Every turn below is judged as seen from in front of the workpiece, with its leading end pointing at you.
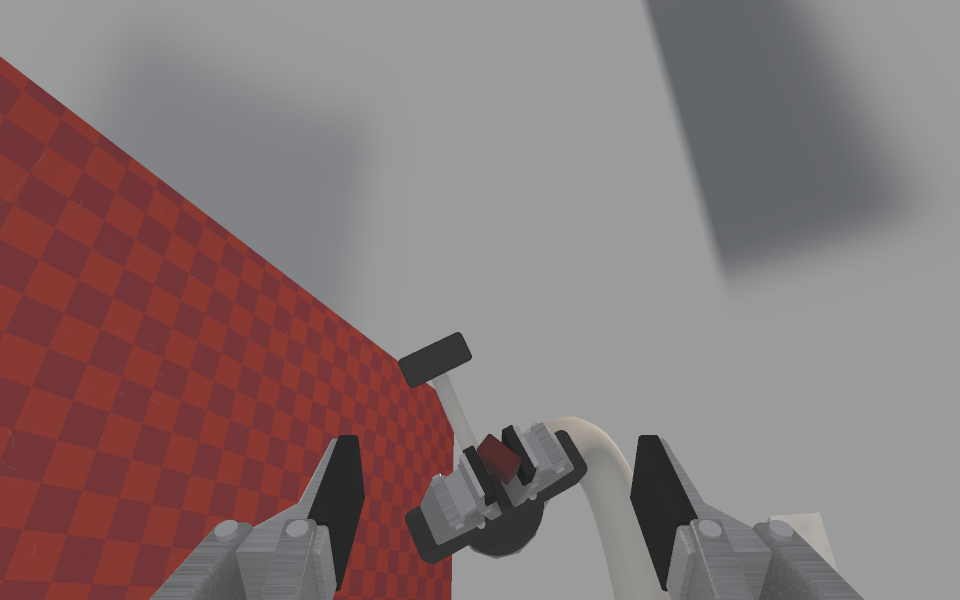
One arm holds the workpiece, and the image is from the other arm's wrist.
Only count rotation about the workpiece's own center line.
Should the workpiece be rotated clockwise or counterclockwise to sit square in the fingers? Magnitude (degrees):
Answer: 24° clockwise
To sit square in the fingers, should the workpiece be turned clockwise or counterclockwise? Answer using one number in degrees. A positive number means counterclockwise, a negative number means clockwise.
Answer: -24
